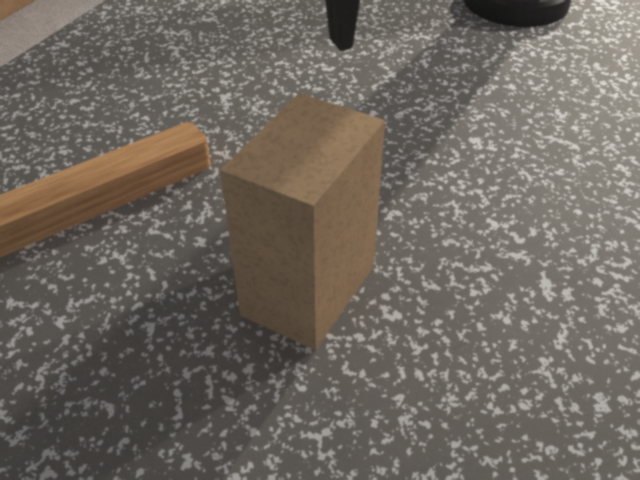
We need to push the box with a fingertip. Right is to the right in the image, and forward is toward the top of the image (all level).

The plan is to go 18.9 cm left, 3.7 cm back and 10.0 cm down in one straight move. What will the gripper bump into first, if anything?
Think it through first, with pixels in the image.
Path of the gripper's tip: [341, 45] to [0, 242]
Height above the table: 11.0 cm to 1.0 cm
After 19.8 cm, a finger hits the hammer at [20, 217].
Answer: The hammer
